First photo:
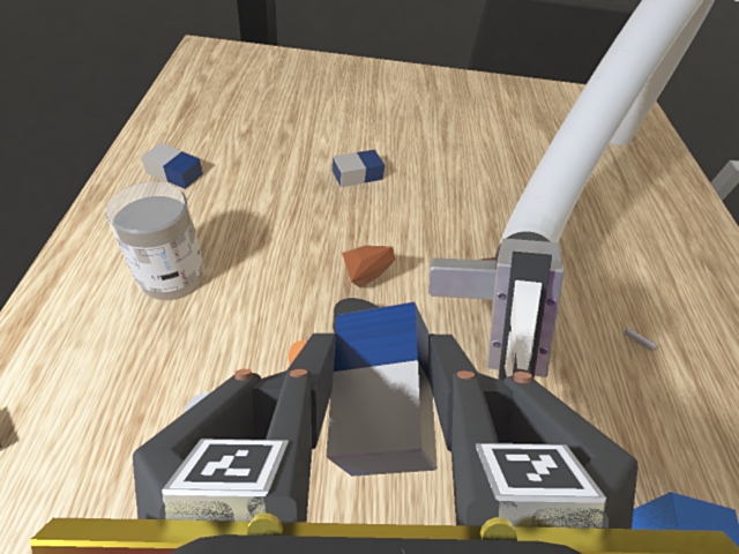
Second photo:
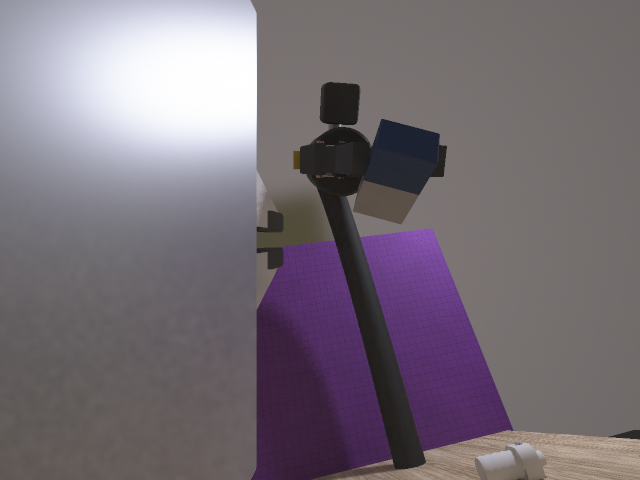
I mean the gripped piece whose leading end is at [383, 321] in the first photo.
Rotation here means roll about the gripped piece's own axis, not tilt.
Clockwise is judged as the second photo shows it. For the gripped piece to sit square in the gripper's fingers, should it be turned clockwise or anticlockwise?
Anticlockwise
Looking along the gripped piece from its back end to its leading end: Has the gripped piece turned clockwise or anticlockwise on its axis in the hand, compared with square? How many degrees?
Anticlockwise, 18°
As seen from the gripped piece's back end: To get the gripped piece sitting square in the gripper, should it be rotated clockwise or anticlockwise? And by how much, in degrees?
Clockwise, 18°
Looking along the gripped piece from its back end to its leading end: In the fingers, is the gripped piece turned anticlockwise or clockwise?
Anticlockwise
